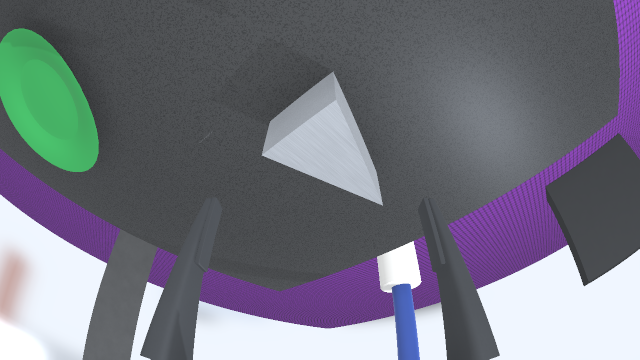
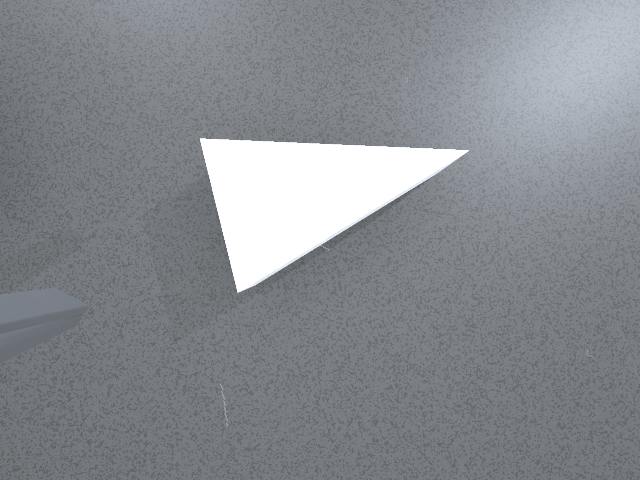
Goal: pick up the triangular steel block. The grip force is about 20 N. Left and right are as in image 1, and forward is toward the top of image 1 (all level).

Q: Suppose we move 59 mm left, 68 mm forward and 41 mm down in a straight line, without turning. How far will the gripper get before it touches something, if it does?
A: All the way
